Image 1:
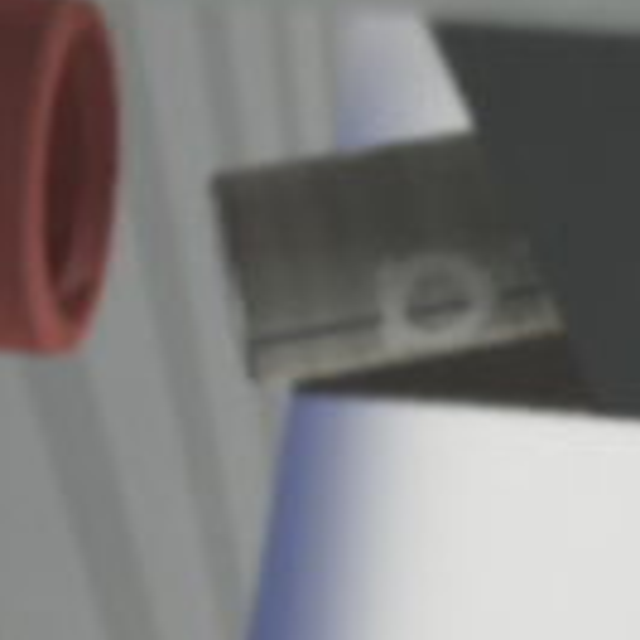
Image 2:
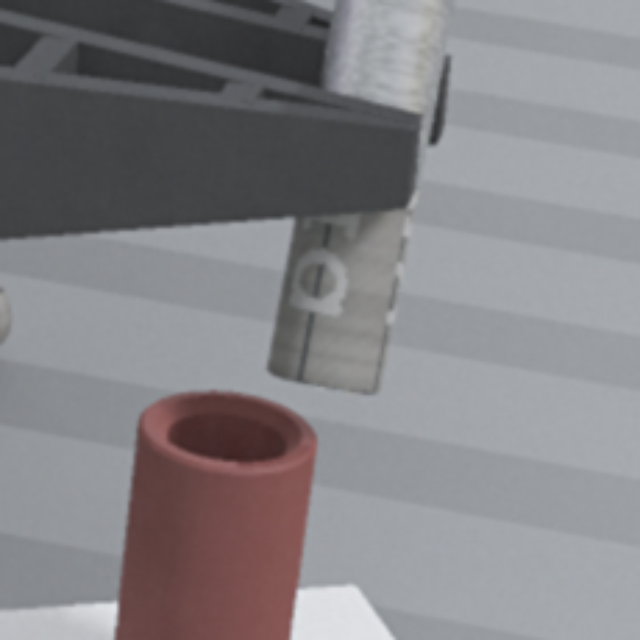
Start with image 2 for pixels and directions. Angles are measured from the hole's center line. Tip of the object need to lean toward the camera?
No

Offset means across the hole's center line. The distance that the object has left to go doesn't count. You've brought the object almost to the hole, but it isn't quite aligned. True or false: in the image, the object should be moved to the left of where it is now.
True

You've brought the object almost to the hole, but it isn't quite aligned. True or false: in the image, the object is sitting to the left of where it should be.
False

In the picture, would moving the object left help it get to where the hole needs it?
Yes

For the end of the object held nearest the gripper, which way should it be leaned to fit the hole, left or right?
left

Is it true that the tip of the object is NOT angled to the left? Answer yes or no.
no
